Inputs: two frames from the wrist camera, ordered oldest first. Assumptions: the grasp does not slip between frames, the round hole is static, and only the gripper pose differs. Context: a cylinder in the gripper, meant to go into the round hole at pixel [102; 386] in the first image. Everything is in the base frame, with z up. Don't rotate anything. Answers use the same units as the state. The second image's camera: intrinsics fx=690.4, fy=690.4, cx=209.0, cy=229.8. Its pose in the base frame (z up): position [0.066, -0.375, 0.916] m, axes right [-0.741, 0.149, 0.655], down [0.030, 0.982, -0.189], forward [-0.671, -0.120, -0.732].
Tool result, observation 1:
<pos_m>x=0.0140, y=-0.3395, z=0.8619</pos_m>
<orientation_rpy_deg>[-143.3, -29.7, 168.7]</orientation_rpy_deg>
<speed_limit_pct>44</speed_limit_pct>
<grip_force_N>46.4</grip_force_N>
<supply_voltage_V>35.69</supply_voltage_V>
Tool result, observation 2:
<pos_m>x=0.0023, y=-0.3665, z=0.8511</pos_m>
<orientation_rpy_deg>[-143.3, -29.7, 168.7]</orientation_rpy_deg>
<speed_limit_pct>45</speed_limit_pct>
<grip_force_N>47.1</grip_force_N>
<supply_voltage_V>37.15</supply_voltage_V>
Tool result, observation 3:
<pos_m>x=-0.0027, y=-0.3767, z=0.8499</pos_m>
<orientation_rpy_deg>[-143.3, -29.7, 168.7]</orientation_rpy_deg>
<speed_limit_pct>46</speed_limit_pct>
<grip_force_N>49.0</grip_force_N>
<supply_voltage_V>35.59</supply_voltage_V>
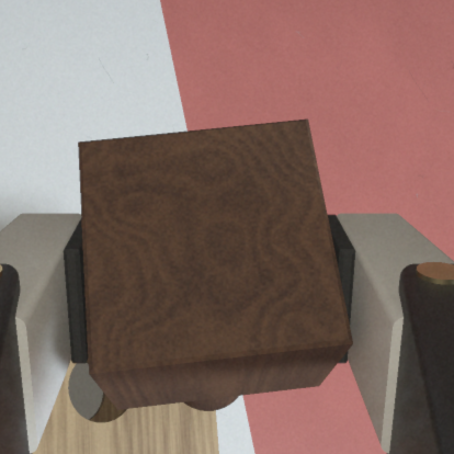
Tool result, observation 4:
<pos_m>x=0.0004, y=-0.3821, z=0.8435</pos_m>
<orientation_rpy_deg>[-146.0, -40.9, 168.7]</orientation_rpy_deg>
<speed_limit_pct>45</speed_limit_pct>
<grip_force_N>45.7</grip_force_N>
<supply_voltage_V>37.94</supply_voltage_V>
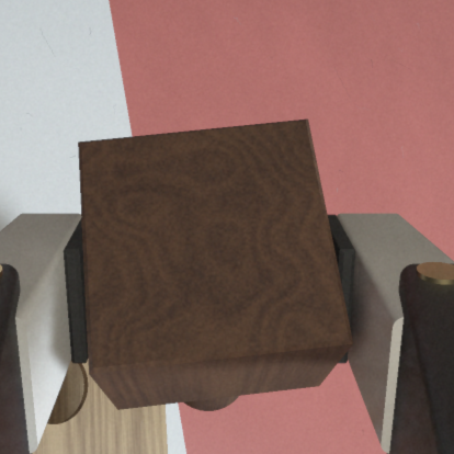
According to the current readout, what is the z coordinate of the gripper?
0.8435
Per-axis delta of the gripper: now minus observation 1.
x=-0.0136, y=-0.0426, z=-0.0184
